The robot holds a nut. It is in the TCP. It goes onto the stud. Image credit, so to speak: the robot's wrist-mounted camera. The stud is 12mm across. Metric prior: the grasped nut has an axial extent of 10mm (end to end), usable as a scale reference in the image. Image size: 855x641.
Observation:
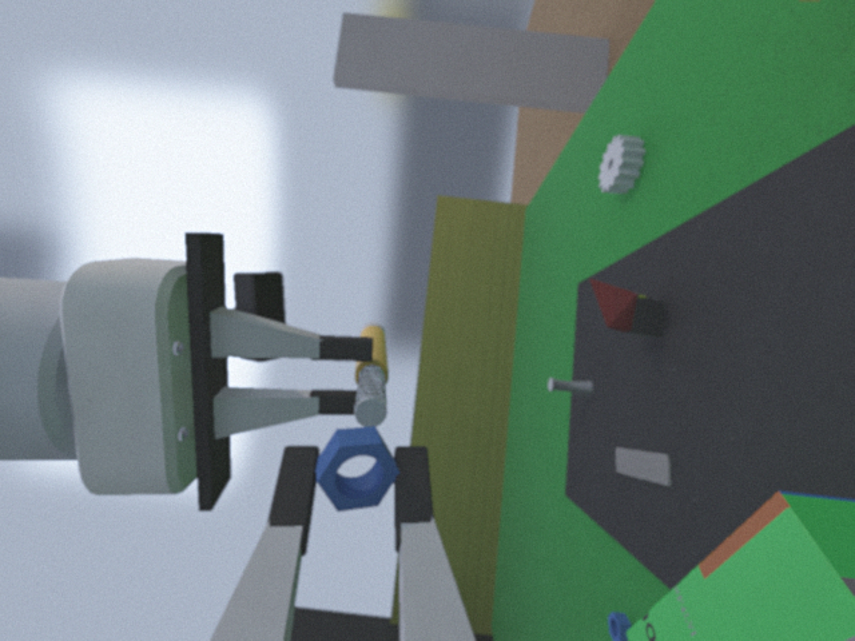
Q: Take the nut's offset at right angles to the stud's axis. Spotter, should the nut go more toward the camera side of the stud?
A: Yes
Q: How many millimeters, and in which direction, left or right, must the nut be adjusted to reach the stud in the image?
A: 4.2 mm, right
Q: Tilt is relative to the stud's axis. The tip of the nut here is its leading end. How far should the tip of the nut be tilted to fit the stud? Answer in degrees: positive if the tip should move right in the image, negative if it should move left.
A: +10.1°
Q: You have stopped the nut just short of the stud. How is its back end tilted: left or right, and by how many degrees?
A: Right, 10.1°
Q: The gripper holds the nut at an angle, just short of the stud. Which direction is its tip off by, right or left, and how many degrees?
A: Left, 10.1 degrees
